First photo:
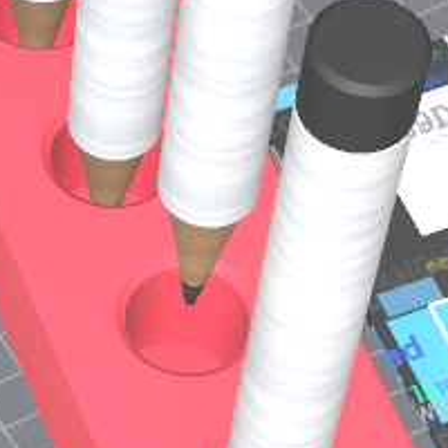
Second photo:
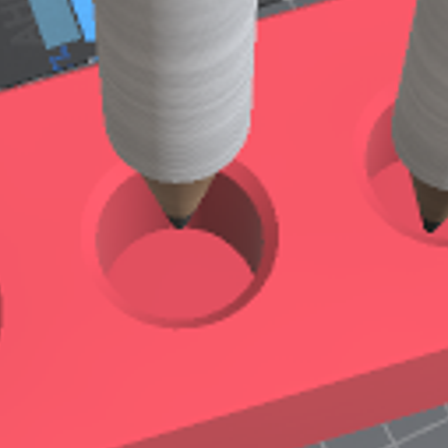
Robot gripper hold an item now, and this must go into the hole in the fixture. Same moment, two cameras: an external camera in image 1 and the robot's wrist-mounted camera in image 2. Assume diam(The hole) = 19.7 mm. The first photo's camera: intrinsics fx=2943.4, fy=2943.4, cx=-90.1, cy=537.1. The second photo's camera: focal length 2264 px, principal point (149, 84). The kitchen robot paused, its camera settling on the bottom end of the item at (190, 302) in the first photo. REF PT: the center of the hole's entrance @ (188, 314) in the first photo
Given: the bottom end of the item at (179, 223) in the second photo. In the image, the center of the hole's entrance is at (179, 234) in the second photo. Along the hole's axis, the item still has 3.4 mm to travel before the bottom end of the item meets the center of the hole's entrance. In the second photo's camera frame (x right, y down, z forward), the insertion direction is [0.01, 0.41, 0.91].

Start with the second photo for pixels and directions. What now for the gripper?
It's lined up and straight, so push it straight in.
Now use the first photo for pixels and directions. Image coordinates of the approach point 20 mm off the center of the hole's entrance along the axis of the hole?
(199, 242)
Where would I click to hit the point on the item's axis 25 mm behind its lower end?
(204, 210)
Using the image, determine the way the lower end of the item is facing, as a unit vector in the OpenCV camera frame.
[0.00, 0.48, 0.88]
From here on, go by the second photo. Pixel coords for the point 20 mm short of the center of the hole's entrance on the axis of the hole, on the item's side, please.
(179, 169)
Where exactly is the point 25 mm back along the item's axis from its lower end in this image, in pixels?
(177, 139)
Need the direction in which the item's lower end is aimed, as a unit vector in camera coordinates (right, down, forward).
[0.02, 0.41, 0.91]
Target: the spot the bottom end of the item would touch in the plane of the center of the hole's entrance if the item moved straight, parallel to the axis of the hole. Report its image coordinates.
(179, 234)
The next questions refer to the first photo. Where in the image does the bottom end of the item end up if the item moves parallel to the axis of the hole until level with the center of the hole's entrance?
(188, 314)
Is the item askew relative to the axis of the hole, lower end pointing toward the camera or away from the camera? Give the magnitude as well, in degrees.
0.3° toward
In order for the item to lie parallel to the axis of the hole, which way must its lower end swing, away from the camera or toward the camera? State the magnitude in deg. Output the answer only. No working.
0.3° away
